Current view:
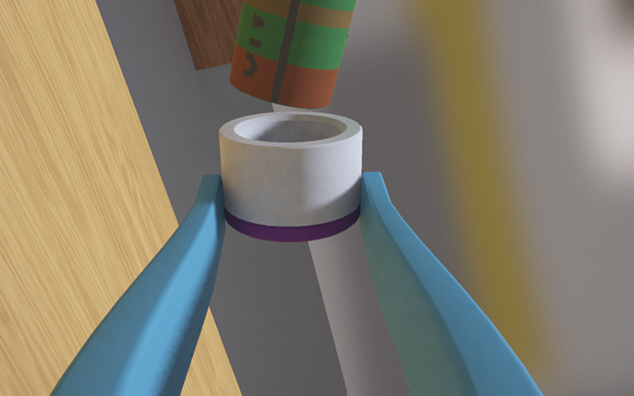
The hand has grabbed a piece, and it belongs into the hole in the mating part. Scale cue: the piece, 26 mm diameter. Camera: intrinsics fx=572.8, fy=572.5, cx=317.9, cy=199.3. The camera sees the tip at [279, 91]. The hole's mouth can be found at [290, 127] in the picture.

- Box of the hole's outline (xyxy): [239, 115, 341, 140]
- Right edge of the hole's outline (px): [341, 126]
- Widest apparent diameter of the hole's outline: 102 px
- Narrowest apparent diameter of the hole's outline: 25 px
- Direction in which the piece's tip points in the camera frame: [-0.24, 0.88, 0.40]
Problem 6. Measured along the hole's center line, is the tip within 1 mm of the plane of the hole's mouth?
No
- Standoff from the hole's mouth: 9 mm
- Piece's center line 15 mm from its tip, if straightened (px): [278, 30]
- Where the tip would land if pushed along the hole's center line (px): [281, 127]
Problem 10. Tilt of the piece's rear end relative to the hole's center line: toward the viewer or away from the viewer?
Toward
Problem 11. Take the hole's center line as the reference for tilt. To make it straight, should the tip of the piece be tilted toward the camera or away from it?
The tip should be tilted 3.8° toward the camera.
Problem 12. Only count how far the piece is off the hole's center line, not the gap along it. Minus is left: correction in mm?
3 mm
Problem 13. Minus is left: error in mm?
-3 mm
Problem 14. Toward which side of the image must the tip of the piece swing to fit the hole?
Right
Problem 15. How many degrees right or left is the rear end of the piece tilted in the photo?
13.8° right.
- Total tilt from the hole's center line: 14.3°
